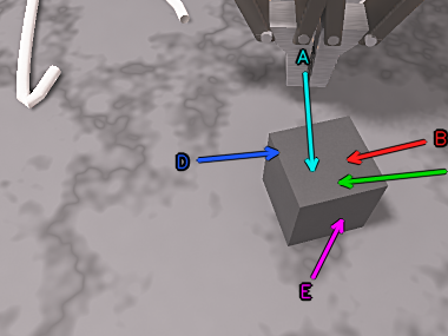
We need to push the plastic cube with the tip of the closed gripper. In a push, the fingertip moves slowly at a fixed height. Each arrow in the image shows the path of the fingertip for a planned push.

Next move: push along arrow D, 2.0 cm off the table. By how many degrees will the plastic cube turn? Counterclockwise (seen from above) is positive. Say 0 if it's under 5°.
-22
